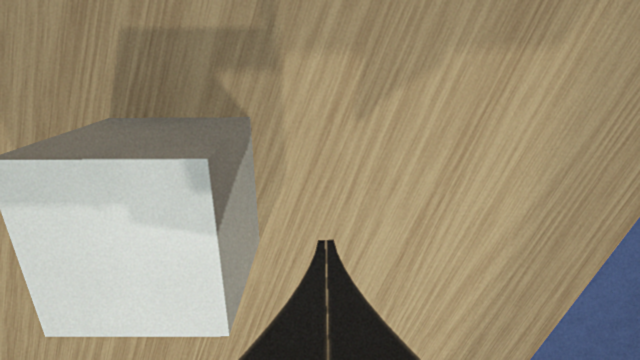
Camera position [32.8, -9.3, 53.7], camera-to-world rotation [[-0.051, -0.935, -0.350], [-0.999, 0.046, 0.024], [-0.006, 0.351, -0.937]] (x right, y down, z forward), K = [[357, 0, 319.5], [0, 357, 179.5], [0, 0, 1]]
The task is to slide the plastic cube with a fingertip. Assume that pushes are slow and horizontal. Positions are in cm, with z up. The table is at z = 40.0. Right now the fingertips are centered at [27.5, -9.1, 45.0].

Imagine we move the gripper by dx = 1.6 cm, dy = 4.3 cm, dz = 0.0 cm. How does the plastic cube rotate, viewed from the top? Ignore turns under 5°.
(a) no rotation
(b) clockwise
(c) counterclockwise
c

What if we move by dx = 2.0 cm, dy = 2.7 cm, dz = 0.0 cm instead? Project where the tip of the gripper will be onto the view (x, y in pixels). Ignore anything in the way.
[218, 185]
